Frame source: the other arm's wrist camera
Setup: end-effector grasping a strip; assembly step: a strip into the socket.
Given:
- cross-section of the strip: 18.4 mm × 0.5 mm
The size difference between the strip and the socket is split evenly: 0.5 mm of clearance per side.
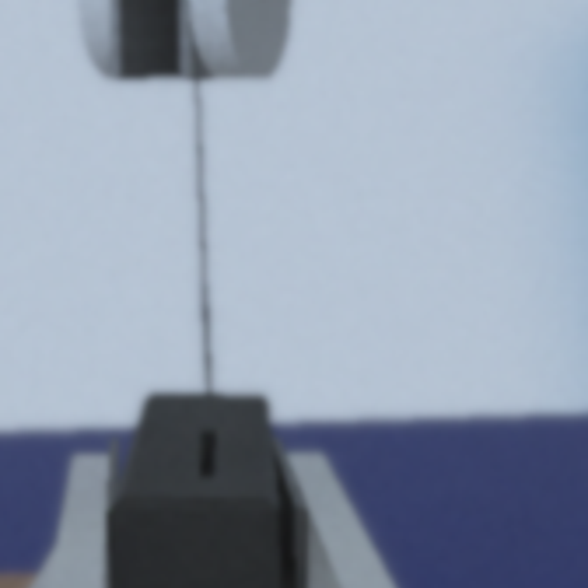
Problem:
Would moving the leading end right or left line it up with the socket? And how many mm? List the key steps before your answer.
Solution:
Leading end at (207, 382), socket at (208, 451)
Gap along the axis ≈ 6.8 mm
Pushed straight in, it lands at (208, 451)
Its miss has a component of 0.2 px right
Scale that way ≈ 10.08 px/mm
Offset = 0.2 / 10.08 = 0.0 mm
=> 0.0 mm
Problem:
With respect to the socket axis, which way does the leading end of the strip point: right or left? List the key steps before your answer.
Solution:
Leading end at (207, 382)
20 mm back along its center line: (200, 181)
If it were straight, that would be at (206, 181)
The difference has a component of 5.5 px left
At about 9.98 px/mm, that's 5.5 / 9.98 = 0.6 mm
Its rear end leans asin(0.6 / 20) = 2° that way, so its leading end points right
=> Right
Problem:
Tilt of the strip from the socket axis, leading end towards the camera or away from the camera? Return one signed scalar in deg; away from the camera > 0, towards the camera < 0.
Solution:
-4
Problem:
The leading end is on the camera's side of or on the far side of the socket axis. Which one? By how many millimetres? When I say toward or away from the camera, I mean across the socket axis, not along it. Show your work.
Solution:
Leading end at (207, 382), socket at (208, 451)
Gap along the axis ≈ 6.8 mm
Pushed straight in, it lands at (208, 451)
Its miss has a component of 0.1 px away from the camera
Scale that way ≈ 2.5 px/mm
Offset = 0.1 / 2.5 = 0.0 mm
=> 0.0 mm
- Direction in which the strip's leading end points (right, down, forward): [0.03, 0.99, -0.10]
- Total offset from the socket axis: 0.0 mm
